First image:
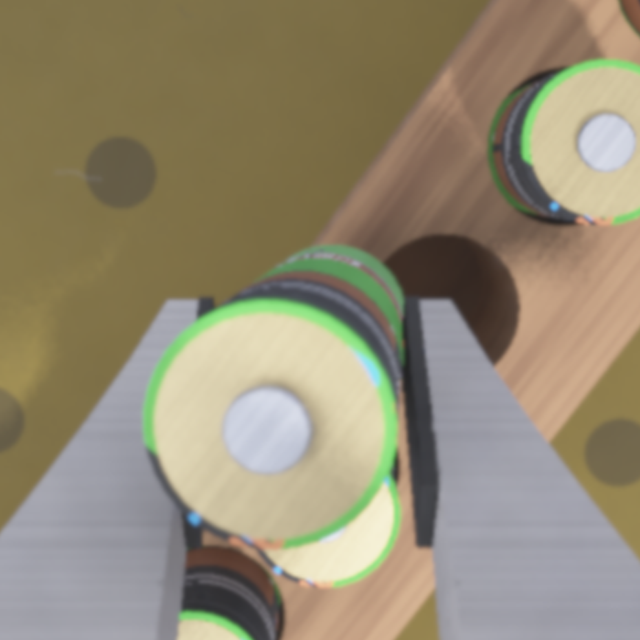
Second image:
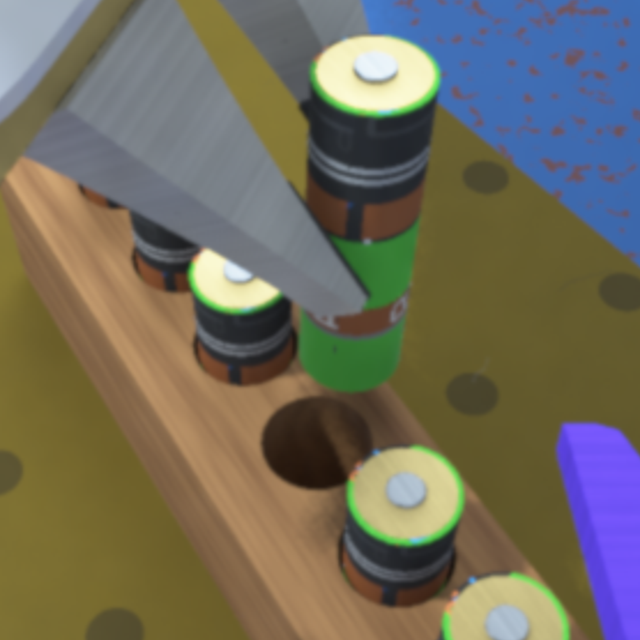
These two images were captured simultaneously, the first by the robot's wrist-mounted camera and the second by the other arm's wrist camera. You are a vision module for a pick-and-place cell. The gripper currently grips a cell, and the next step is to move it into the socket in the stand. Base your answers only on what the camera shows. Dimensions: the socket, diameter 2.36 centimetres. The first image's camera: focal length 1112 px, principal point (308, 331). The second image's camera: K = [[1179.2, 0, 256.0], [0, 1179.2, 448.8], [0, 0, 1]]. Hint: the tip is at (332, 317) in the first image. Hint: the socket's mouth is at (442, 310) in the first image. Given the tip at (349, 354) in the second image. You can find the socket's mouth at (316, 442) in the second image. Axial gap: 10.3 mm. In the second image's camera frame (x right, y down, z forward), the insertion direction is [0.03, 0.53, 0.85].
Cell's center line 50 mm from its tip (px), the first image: (294, 382)
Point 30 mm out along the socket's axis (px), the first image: (465, 340)
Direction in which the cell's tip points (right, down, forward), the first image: [0.10, -0.14, 0.99]
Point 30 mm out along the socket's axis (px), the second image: (318, 356)
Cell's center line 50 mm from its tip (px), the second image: (366, 168)
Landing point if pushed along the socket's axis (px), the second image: (347, 382)
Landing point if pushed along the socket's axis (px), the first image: (332, 308)

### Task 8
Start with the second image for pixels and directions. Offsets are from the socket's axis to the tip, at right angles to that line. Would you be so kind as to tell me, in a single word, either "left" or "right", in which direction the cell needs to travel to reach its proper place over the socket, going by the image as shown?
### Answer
left

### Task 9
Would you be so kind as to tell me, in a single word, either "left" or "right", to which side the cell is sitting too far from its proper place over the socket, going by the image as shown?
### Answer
right

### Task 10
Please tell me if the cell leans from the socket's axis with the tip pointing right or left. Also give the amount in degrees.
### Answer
Left, 1°

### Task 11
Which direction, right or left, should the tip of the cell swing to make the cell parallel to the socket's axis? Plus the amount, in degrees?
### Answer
Right, 1°

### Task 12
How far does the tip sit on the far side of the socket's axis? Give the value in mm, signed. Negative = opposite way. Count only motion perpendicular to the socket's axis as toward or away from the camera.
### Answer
15.6

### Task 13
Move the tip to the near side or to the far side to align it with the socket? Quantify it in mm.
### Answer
Near side, 15.6 mm

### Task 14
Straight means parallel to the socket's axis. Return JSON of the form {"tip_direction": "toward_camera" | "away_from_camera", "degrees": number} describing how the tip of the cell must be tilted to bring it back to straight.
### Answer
{"tip_direction": "away_from_camera", "degrees": 4}

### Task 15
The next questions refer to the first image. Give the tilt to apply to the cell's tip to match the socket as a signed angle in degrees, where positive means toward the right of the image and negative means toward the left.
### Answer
-4°
